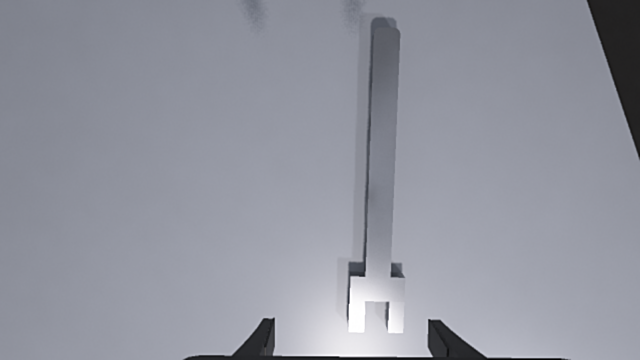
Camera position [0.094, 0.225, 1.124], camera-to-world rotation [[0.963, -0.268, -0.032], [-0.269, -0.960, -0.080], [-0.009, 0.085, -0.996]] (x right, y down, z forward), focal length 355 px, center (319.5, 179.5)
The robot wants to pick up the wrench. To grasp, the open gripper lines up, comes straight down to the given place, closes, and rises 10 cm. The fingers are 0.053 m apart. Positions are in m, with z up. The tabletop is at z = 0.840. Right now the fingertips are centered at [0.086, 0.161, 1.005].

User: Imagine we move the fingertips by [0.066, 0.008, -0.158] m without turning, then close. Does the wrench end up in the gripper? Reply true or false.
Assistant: false

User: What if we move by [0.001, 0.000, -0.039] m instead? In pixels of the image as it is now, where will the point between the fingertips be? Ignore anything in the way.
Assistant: [347, 287]

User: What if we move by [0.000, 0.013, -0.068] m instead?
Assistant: [334, 244]
